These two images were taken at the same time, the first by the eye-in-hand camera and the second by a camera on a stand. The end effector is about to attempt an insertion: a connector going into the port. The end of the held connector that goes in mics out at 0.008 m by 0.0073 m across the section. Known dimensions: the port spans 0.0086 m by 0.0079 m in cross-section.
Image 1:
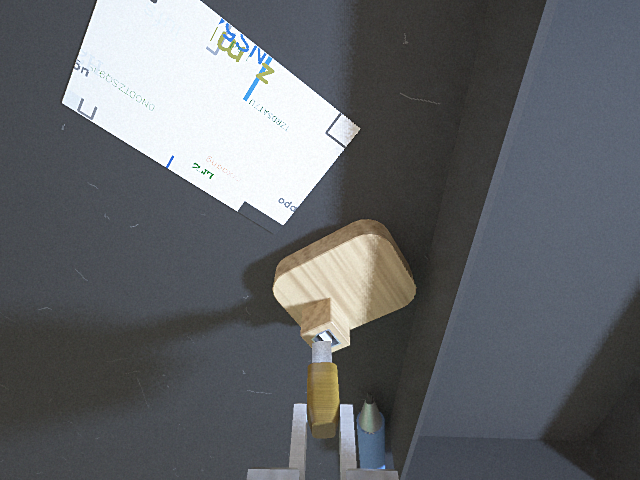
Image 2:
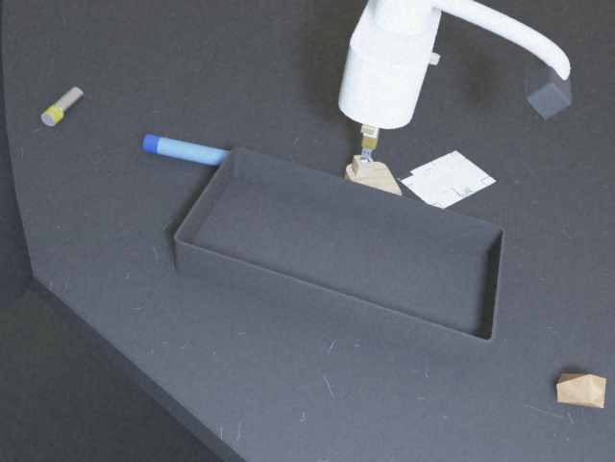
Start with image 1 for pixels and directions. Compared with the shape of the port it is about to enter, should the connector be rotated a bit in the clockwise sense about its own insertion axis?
No
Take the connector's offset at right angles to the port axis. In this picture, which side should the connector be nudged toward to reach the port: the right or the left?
It should be nudged toward the right.
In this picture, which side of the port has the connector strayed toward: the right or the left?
It has strayed toward the left.
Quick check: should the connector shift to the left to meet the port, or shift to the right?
It should shift to the right.
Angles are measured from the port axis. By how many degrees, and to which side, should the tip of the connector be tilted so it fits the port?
2° to the right
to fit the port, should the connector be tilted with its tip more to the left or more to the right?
right
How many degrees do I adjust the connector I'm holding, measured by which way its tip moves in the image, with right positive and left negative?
2°
